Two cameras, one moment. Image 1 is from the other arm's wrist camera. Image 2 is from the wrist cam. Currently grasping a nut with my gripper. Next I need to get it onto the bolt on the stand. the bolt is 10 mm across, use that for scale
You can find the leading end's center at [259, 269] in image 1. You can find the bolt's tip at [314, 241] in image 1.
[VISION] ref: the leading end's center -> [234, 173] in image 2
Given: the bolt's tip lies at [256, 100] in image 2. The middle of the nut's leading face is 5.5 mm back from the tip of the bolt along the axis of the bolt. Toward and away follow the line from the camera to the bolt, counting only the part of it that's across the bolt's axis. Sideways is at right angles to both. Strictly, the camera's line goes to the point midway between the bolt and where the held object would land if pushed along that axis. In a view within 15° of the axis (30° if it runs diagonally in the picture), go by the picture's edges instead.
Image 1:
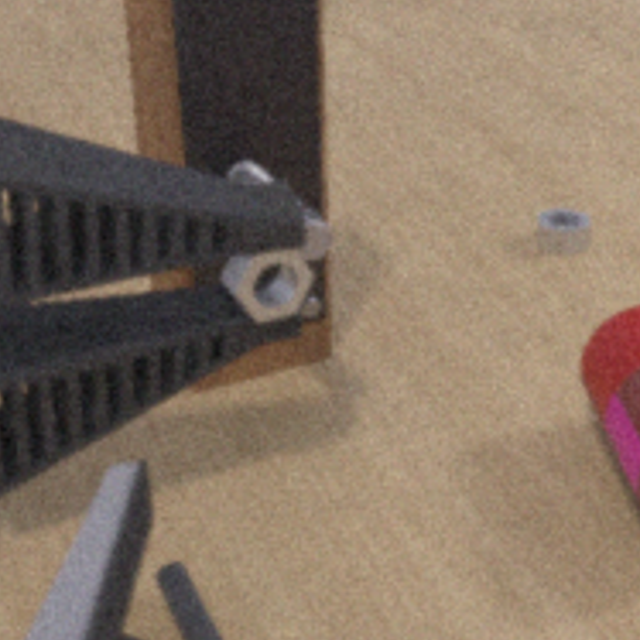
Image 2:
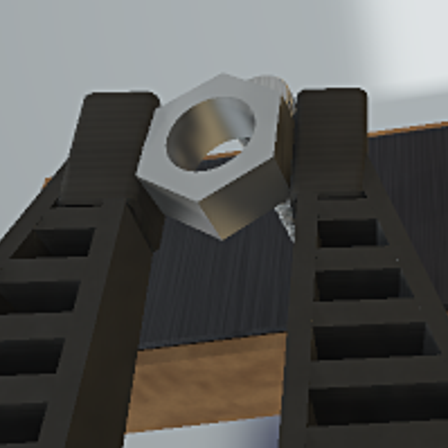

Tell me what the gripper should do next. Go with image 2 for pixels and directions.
Shift the nut 7 mm right and 15 mm away from the camera. Then guide it straight on.
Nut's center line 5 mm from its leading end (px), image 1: [268, 278]
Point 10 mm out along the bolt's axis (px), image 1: [334, 258]
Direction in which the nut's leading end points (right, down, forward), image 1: [-0.51, -0.44, 0.74]
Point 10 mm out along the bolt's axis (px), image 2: [233, 54]
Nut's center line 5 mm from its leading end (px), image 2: [220, 150]
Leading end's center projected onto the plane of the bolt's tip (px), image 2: [248, 197]
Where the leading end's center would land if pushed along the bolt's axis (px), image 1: [249, 260]
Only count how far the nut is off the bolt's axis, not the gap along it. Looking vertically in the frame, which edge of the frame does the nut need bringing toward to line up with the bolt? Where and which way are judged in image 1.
The top edge
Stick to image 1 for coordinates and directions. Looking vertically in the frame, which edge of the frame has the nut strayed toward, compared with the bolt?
The bottom edge
